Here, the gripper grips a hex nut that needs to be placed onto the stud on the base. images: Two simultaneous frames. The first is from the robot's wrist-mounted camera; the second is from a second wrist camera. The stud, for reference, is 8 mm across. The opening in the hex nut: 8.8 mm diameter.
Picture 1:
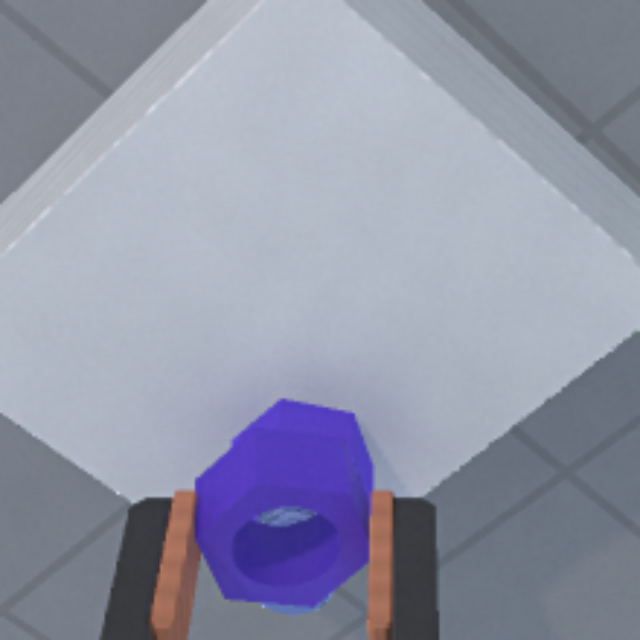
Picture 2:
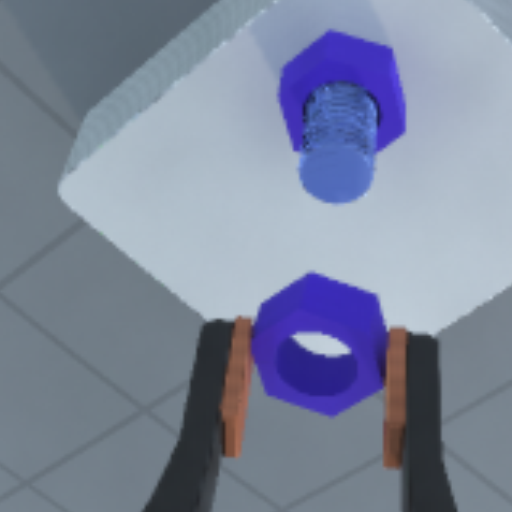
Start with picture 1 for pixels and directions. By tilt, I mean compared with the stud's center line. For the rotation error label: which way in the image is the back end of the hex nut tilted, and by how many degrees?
Right, 7°
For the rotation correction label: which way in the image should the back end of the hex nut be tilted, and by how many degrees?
Left, 7°
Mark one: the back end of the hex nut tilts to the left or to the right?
right
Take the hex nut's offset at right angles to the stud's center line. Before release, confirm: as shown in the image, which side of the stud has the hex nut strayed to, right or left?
Left
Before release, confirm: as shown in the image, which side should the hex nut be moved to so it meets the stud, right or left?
Right
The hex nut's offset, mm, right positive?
-1.7 mm
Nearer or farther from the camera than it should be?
nearer
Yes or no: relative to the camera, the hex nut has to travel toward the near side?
No
